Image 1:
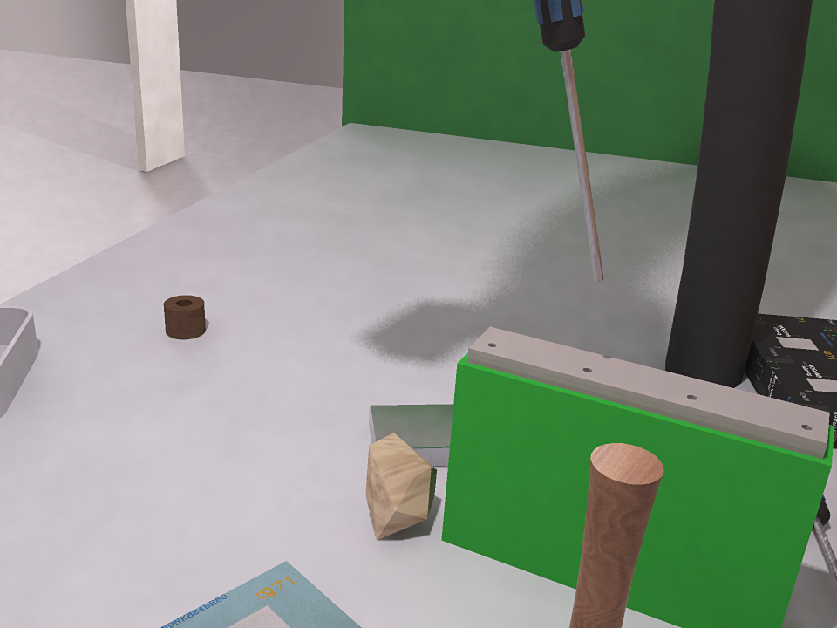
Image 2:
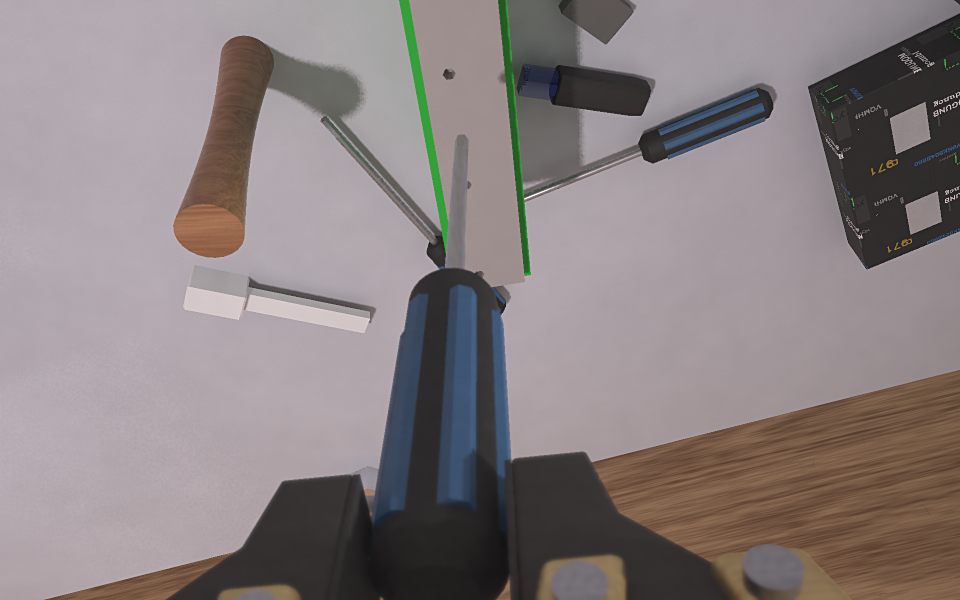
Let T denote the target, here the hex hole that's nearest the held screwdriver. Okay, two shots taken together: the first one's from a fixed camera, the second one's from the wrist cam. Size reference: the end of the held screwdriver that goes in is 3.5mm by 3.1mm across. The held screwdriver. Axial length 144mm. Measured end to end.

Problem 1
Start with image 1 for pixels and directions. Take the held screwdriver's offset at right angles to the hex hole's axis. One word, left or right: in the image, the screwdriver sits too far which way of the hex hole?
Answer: left
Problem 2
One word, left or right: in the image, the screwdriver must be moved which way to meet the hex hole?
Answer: right
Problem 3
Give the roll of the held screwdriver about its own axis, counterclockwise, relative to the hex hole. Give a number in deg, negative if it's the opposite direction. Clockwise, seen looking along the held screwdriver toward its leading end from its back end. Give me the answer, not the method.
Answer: 0
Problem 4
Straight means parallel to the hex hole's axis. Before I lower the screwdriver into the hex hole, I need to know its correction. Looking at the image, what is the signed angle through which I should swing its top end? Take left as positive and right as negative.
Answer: -16°
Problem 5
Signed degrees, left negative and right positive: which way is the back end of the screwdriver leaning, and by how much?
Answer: -16°
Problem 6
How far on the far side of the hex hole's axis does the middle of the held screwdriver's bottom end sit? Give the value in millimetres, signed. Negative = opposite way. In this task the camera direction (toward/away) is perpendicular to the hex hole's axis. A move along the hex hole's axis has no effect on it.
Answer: 0.7
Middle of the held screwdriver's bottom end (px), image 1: [599, 280]
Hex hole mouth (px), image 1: [587, 370]
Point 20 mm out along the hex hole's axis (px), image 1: [595, 323]
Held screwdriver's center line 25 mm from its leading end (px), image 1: [589, 216]
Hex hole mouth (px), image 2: [449, 74]
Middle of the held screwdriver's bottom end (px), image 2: [461, 140]
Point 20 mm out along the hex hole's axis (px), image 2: [454, 109]
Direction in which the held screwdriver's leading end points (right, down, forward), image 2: [0.00, -0.48, 0.88]
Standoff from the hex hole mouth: 37.3 mm
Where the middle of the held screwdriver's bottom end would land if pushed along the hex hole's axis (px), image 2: [450, 70]
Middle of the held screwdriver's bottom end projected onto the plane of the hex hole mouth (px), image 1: [585, 368]
